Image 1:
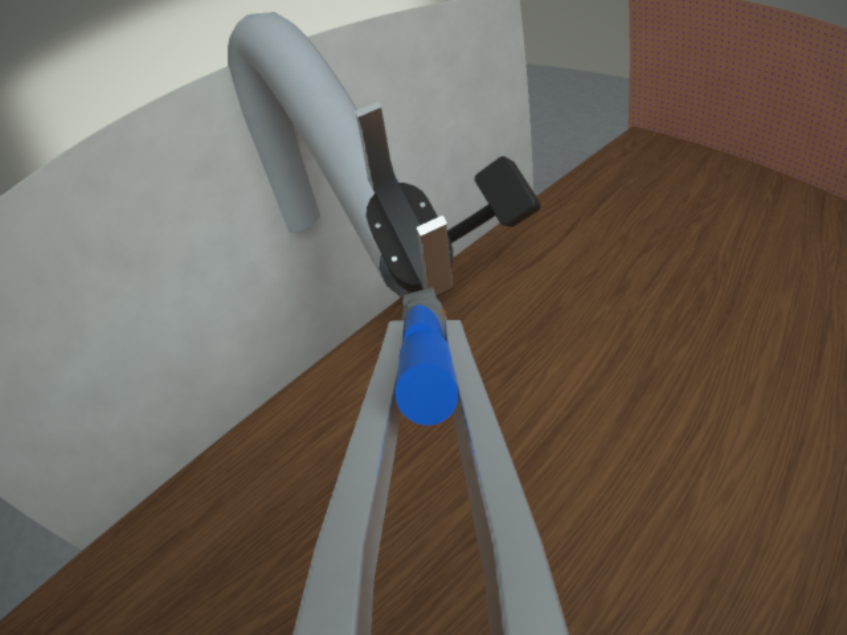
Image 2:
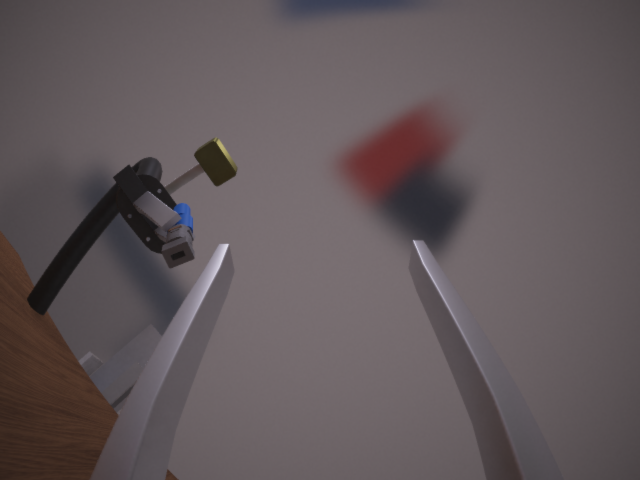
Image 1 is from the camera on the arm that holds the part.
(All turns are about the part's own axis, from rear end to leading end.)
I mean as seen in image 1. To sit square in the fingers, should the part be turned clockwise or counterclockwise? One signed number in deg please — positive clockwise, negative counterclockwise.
14
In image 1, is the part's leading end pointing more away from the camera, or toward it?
away
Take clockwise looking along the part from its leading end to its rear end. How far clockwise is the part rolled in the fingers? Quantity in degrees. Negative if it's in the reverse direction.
14
